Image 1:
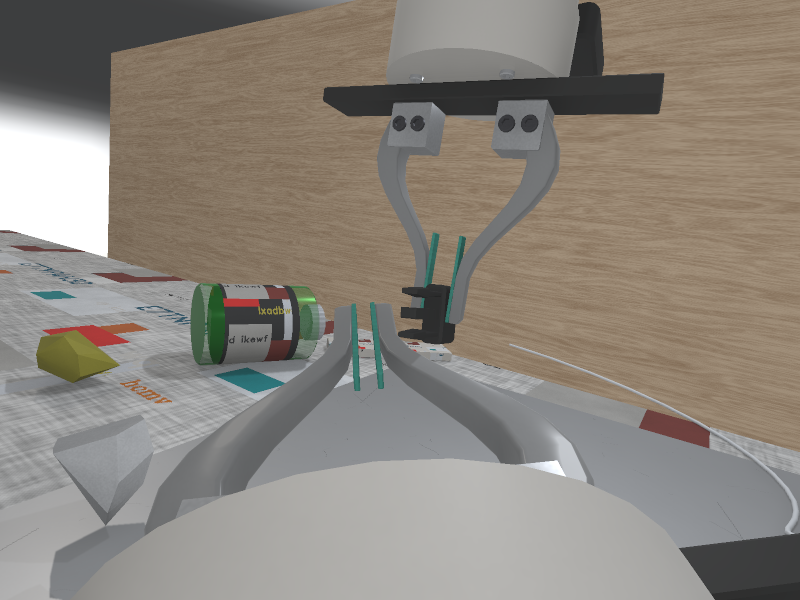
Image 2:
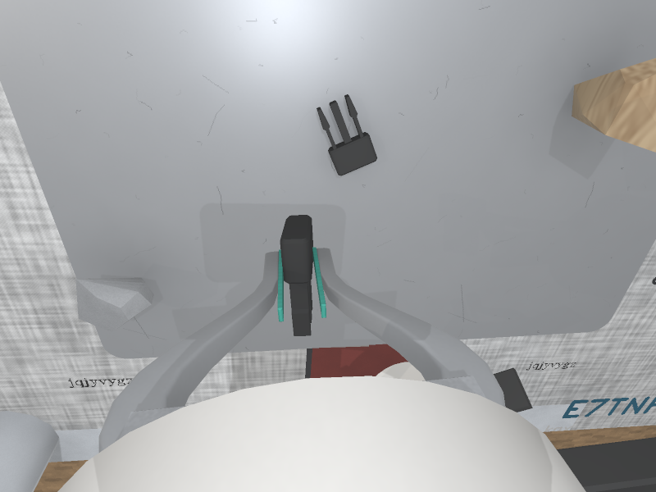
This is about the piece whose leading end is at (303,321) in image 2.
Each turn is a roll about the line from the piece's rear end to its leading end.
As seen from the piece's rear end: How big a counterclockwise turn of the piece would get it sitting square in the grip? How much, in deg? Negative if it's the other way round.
6
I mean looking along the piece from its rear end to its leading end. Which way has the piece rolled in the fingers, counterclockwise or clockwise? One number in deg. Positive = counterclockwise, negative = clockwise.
-6
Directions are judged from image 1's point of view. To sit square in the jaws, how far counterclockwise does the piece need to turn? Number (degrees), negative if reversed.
-6
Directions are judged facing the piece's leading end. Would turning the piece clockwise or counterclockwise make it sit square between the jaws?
clockwise
